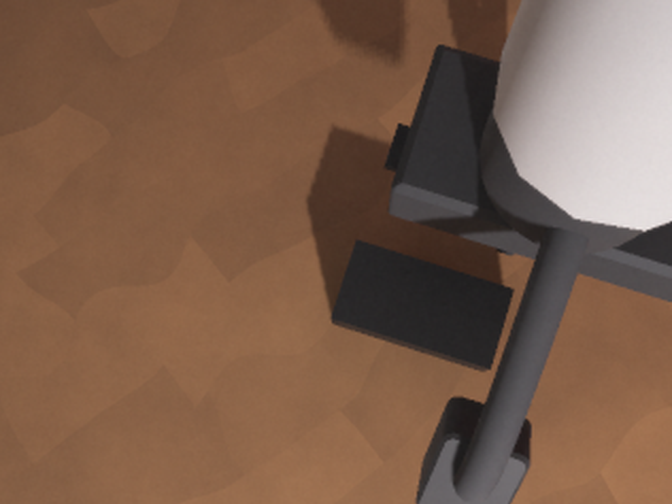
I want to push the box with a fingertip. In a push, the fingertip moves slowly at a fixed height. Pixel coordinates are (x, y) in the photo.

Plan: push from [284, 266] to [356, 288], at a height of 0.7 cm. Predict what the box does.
It slides along with almost no turn.

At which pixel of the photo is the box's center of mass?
[420, 307]

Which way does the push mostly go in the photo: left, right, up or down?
right
